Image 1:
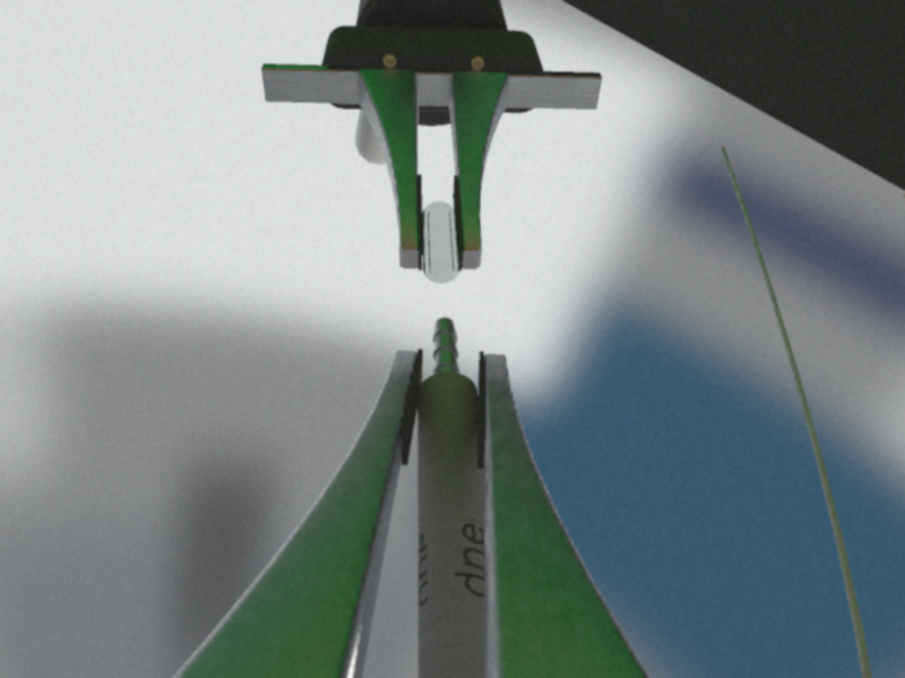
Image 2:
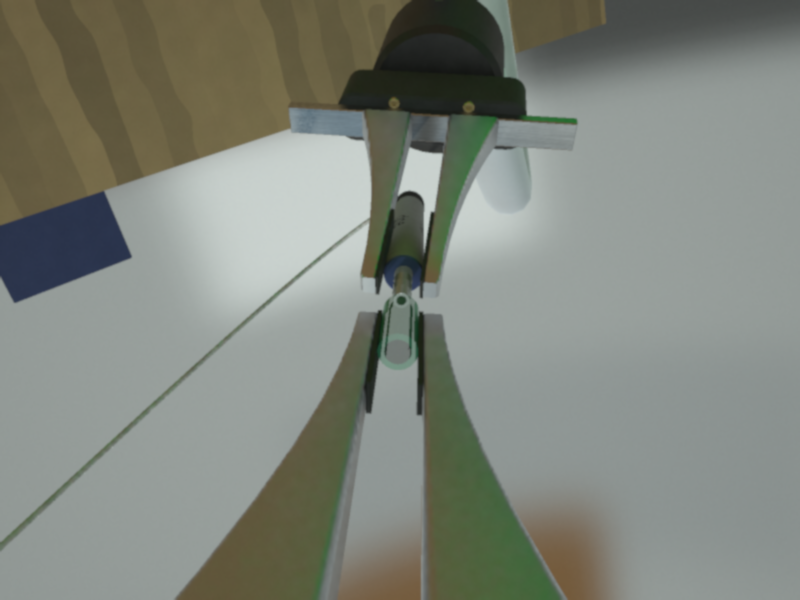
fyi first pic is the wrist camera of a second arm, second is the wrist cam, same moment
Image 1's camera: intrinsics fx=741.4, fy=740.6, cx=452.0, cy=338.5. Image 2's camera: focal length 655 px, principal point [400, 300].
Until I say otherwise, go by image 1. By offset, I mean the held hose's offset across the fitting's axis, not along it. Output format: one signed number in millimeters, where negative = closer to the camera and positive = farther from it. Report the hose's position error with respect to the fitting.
-4.4
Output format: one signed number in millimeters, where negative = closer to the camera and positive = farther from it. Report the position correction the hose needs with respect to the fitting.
4.4
